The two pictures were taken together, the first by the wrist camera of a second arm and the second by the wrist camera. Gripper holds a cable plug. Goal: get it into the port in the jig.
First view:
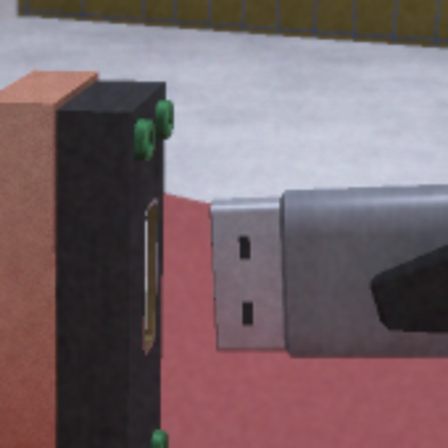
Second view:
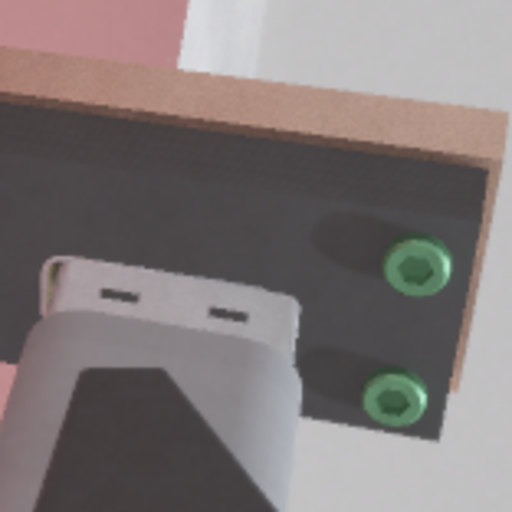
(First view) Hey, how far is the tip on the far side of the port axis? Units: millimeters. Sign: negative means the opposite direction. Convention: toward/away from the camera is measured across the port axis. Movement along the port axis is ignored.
-9.3
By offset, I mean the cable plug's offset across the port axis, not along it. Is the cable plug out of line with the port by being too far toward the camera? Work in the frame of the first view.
Yes
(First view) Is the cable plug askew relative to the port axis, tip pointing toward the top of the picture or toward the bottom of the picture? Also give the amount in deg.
5.6° down
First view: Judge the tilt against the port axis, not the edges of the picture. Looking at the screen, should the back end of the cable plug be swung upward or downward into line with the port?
downward
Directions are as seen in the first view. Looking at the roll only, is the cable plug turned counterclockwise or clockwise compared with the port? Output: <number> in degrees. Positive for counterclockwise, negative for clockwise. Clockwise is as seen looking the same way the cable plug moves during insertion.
-3.6
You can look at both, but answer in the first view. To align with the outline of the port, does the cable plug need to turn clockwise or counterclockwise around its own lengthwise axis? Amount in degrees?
3.6° counterclockwise
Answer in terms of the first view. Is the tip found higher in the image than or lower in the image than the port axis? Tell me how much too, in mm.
1.0 mm higher
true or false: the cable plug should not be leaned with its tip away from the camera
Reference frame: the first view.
false
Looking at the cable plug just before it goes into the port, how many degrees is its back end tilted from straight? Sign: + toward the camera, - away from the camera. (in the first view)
-3.3°
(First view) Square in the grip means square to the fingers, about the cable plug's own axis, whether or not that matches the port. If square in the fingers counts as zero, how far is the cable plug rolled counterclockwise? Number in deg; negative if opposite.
-3.8
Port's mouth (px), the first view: [150, 276]
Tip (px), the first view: [215, 275]
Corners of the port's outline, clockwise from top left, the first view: [156, 199], [154, 337], [144, 353], [146, 212]
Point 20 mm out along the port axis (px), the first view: [271, 286]
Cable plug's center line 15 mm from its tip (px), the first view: [312, 273]
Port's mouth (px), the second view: [157, 309]
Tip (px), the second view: [175, 305]
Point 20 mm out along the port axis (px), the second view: [116, 410]
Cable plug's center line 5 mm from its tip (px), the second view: [168, 335]
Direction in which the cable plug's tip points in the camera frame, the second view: [0.26, -0.59, 0.76]
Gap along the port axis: 12.1 mm
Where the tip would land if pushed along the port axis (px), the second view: [197, 247]
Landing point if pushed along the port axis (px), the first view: [140, 269]
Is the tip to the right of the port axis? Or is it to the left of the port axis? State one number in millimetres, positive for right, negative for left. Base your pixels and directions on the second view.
1.6
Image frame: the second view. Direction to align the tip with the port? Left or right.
Left
